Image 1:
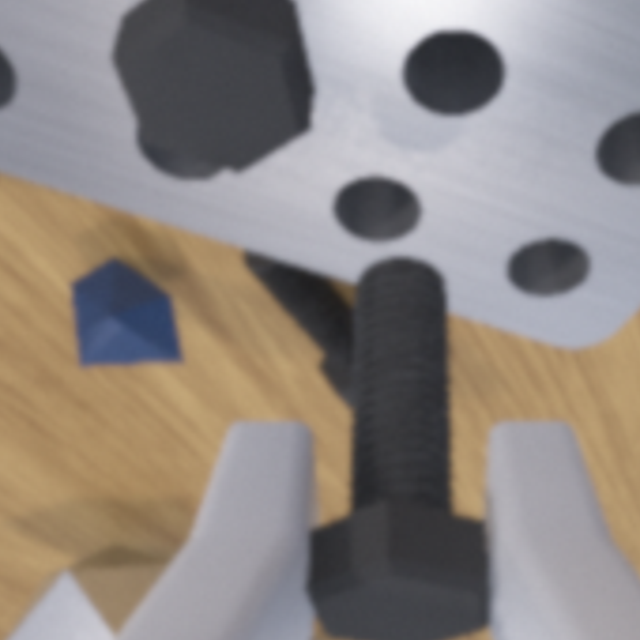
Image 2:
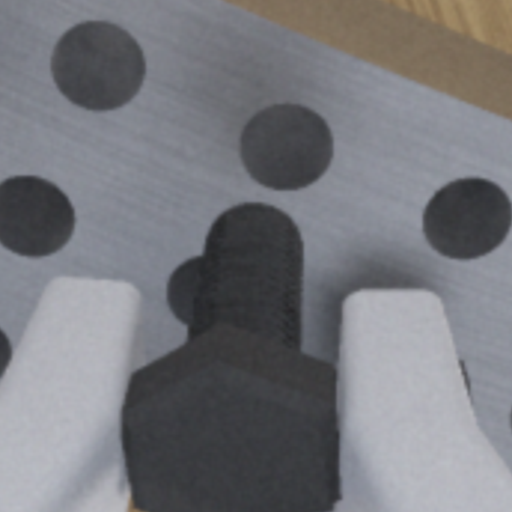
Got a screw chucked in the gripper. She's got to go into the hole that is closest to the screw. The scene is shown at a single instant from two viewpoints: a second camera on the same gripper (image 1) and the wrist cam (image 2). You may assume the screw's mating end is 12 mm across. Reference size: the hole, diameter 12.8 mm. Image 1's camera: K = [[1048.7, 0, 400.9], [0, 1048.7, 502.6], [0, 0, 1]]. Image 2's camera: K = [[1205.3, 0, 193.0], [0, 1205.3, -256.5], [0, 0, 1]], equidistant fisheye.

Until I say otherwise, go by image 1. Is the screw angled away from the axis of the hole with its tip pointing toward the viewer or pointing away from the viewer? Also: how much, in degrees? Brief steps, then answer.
If it were straight, the screw would be seen about 48° from end-on
It's seen about 47° from end-on
Its tail end leans 48 - 47 = 1° toward the viewer, so its tip points away from the viewer
=> away, 1°
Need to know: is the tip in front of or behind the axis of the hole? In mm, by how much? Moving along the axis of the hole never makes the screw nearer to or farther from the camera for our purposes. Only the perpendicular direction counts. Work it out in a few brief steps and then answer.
Image 1: tip at (401, 286), hole at (377, 210)
Image 2: tip at (254, 243), hole at (286, 147)
Let g be the gap along the axis, d the offset away from image 1's camera, and s the offset to the right in image 1
s ≈ 3.8 mm
In image 1 it looks 9.1 mm out along the axis: 0.7 g + 0.71 d - 0.01 s = 9.1
In image 2 it looks 11.6 mm out along the axis: 0.35 g - 0.93 d - 0.11 s = 11.6
Solving: g = 18.9 mm, d = -5.8 mm
=> in front, 5.8 mm
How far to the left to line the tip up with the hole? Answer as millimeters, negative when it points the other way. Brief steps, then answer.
Tip at (401, 286), hole at (377, 210)
Gap along the axis ≈ 19.0 mm
Pushed straight in, it lands at (406, 180)
Its miss has a component of 27.1 px to the right
Scale that way ≈ 7.21 px/mm
Offset = 27.1 / 7.21 = 3.8 mm
=> 3.8
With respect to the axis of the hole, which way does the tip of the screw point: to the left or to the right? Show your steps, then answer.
Tip at (401, 286)
30 mm back along its center line: (401, 485)
If it were straight, that would be at (392, 488)
The difference has a component of 8.6 px to the right
At about 8.86 px/mm, that's 8.6 / 8.86 = 1.0 mm
Its tail end leans asin(1.0 / 30) = 2° that way, so its tip points to the left
=> left
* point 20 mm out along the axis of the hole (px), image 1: (370, 320)
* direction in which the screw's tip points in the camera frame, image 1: [0.00, -0.85, 0.52]
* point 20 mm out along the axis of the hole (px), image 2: (289, 205)
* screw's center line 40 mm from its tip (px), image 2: (234, 428)
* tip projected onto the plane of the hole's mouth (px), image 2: (255, 185)
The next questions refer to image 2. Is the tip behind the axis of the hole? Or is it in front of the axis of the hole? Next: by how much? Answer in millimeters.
behind, 5.5 mm
